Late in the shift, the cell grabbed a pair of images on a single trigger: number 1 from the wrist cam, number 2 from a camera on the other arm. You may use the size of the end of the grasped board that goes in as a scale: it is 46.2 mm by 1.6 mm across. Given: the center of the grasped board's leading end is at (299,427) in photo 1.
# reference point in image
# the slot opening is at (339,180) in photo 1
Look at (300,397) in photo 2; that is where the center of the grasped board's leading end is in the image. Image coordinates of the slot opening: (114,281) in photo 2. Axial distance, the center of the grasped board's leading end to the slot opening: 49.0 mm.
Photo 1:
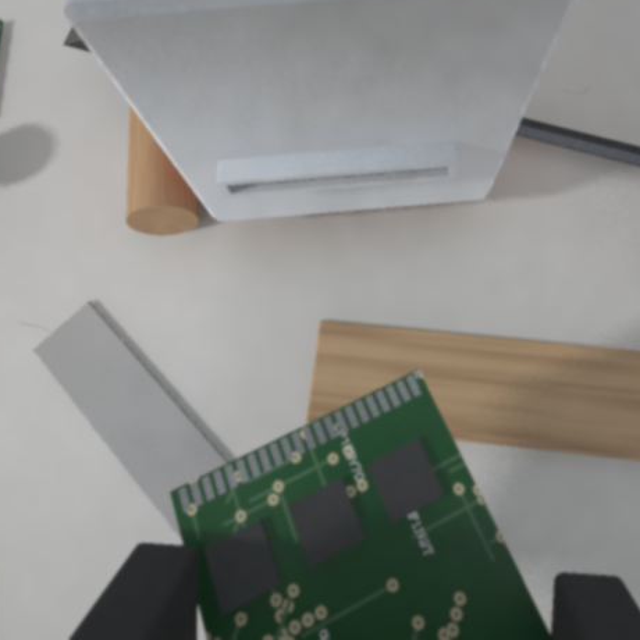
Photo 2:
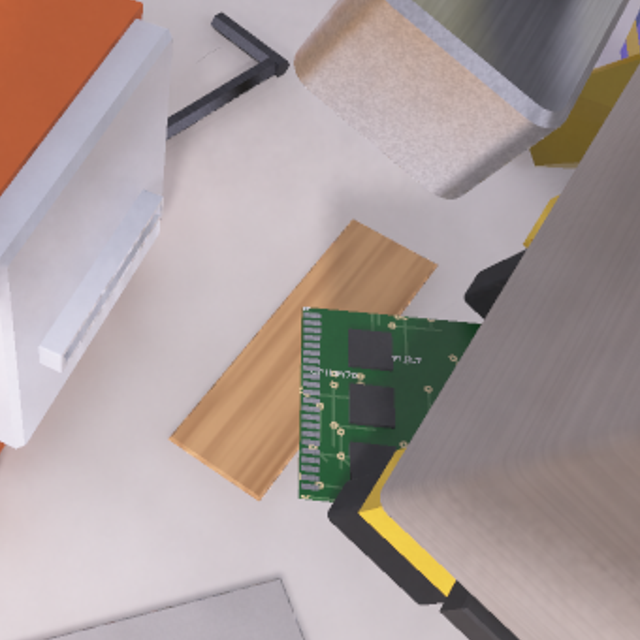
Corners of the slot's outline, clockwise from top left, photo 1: (226,185), (451,166), (449,175), (231,194)
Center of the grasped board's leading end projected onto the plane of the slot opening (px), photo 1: (294,180)
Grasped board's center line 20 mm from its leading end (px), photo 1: (346,553)
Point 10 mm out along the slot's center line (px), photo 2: (153,297)
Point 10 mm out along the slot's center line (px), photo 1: (342,222)
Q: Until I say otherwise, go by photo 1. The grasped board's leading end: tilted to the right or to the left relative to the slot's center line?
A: Left
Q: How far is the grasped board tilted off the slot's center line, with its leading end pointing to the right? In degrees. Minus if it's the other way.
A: -20
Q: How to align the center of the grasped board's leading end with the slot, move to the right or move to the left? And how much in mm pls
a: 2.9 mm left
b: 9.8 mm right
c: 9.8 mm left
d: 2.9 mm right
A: b
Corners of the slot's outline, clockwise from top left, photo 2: (160,204), (160,215), (64,364), (64,355)
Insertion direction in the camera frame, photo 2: [-0.88, -0.36, 0.32]
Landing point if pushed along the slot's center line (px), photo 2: (95,308)
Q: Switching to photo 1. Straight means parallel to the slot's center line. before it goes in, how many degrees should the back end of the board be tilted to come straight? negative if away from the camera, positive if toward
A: -3°
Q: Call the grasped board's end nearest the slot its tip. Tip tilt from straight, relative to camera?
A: 3° away from the camera.
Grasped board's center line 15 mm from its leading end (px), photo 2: (372,404)
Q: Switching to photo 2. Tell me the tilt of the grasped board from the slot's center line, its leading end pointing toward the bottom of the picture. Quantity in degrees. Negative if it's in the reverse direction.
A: 18
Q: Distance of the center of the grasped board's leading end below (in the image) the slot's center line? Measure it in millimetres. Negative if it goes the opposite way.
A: 7.4
